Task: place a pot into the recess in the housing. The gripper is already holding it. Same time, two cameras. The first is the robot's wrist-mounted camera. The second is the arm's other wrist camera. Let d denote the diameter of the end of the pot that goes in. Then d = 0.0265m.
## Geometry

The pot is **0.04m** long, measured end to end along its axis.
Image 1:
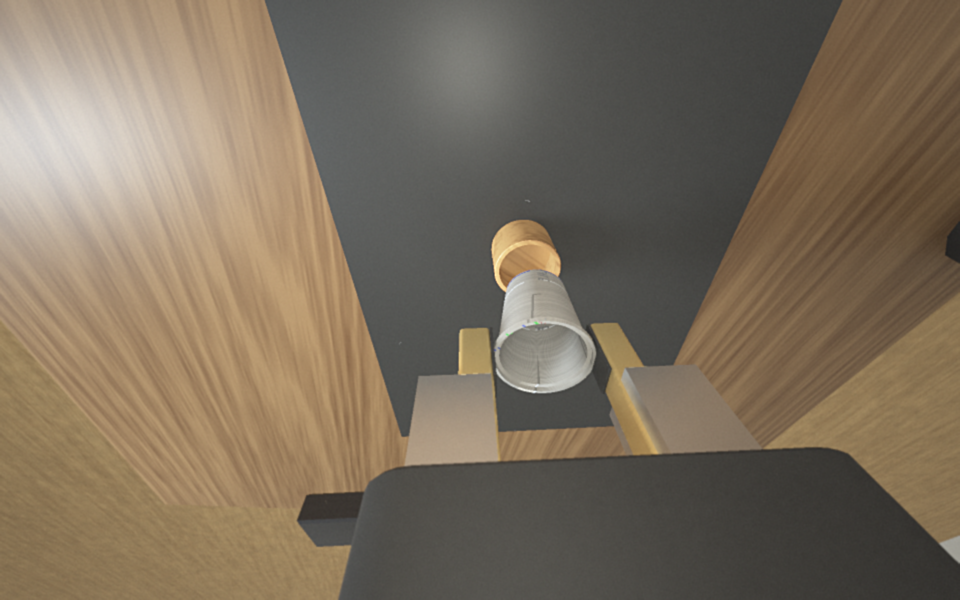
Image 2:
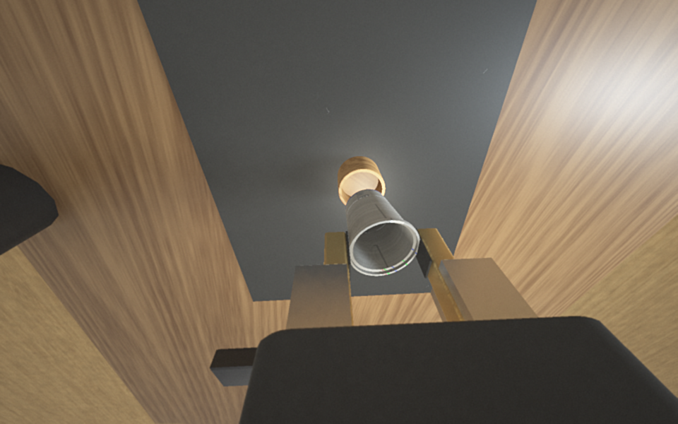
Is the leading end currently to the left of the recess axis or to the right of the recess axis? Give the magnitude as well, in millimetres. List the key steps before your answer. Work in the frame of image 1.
Leading end at (535, 294), recess at (527, 270)
Gap along the axis ≈ 21.6 mm
Pushed straight in, it lands at (527, 269)
Its miss has a component of 0.3 px to the right
Scale that way ≈ 2.0 px/mm
Offset = 0.3 / 2.0 = 0.2 mm
Final answer: Right, 0.2 mm
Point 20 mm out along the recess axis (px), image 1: (534, 293)
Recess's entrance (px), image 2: (361, 190)
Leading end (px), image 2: (365, 207)
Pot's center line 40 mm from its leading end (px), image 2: (384, 250)
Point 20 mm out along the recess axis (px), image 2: (365, 205)
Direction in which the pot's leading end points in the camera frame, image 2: [-0.13, -0.54, 0.83]
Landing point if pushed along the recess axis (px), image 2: (361, 191)
